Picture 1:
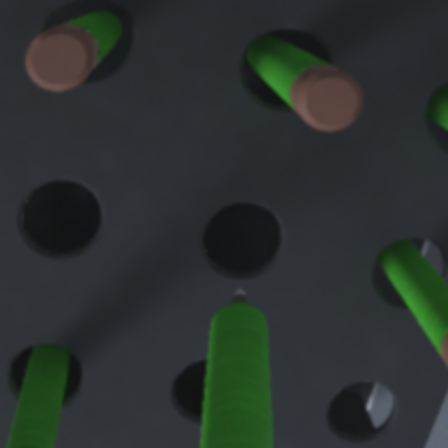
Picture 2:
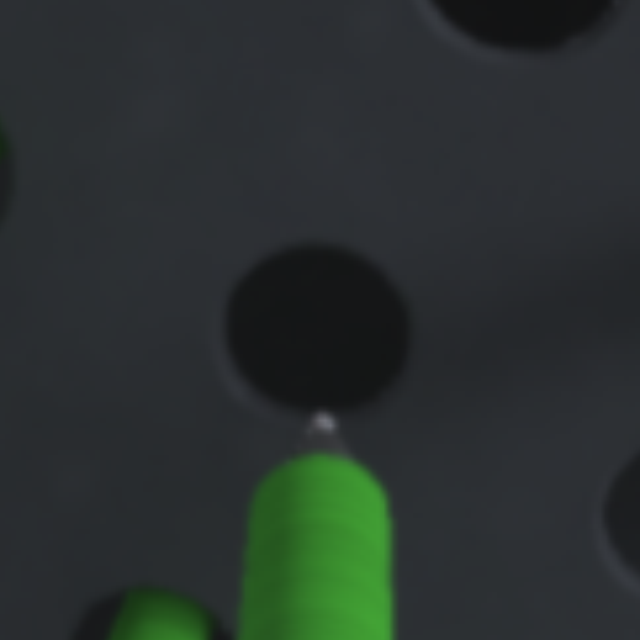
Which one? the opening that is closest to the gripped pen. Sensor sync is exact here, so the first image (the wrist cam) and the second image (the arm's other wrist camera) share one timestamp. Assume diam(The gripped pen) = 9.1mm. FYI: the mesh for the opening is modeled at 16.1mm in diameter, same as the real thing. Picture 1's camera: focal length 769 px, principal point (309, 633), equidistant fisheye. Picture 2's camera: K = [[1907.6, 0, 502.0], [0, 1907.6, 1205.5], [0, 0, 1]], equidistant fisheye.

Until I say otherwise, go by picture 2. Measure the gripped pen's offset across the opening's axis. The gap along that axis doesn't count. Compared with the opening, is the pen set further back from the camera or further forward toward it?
Further forward
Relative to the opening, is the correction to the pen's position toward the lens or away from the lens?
Away from the lens
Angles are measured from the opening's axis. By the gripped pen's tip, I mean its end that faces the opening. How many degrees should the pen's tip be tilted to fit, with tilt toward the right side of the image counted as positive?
6°
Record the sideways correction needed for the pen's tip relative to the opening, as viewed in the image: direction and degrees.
Right, 6°
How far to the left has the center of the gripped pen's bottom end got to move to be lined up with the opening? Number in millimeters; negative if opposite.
3
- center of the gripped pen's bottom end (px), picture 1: (240, 291)
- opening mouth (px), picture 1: (243, 240)
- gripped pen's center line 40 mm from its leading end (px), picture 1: (237, 403)
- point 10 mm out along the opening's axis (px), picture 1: (248, 256)
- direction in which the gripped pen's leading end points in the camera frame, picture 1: [-0.07, -0.74, 0.67]
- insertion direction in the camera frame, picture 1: [-0.16, -0.74, 0.65]
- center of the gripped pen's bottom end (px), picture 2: (321, 420)
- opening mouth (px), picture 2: (313, 338)
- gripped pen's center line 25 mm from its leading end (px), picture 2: (317, 582)
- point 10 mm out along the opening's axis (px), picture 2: (299, 381)
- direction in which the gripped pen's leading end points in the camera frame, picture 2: [-0.07, -0.74, 0.67]
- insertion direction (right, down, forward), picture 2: [0.03, -0.72, 0.69]
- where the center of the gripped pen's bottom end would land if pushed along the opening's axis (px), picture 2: (350, 321)
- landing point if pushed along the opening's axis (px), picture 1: (230, 251)
